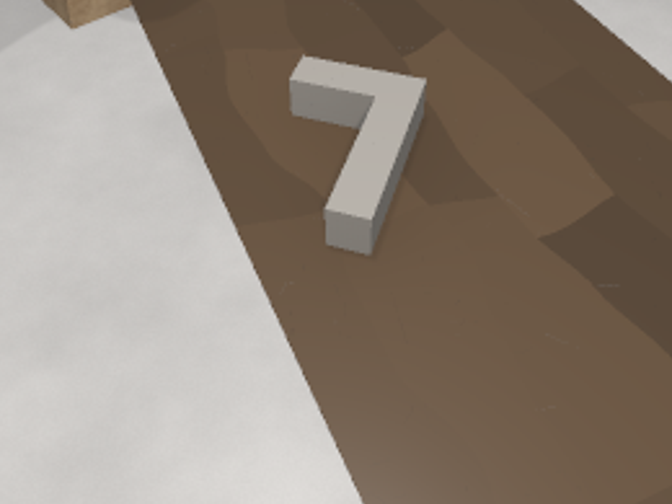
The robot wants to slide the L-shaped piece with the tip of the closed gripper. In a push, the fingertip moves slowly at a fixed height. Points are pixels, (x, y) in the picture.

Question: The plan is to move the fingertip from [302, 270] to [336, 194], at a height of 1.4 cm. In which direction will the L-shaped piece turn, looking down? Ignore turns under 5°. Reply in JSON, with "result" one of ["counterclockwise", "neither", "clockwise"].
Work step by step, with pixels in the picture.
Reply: In the picture, it goes mostly up.
The center of mass is at [365, 135]. Projected to the push's height, it's at [366, 126].
The push's line passes through the center of mass.
Pushing up, through the center of mass, slides it with almost no turn.
Answer: {"result": "neither"}
